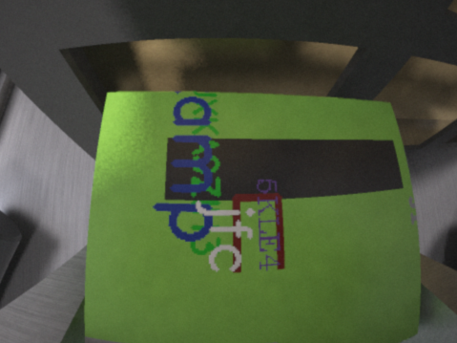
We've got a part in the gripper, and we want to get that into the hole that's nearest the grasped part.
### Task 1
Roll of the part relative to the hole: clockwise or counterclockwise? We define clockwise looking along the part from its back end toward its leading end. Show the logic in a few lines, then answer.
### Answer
Across its leading end, its midline runs from [138, 148] to [331, 149]
Matched to the hole, that would run from [139, 150] to [333, 147]
So it's rolled about 3° clockwise
Answer: clockwise

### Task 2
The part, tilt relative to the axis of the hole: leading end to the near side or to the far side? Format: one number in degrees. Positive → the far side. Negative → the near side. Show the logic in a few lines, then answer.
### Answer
If it were straight, the part would be seen about 69° from end-on
It's seen about 69° from end-on
Its back end leans 69 - 69 = 0°
Answer: 0

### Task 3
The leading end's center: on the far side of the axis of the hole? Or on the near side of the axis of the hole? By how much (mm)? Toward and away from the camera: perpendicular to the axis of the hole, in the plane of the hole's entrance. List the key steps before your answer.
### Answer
Leading end at [241, 149], hole at [212, 118]
Gap along the axis ≈ 5.9 mm
Pushed straight in, it lands at [239, 125]
Its miss has a component of 8.1 px to the far side
Scale that way ≈ 2.05 px/mm
Offset = 8.1 / 2.05 = 4.0 mm
Answer: 4.0 mm to the far side

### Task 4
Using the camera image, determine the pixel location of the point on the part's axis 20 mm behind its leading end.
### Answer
[244, 243]

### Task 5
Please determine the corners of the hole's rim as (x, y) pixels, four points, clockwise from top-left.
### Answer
[58, 49], [367, 48], [288, 154], [132, 155]

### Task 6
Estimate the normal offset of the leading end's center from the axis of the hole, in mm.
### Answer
7.0
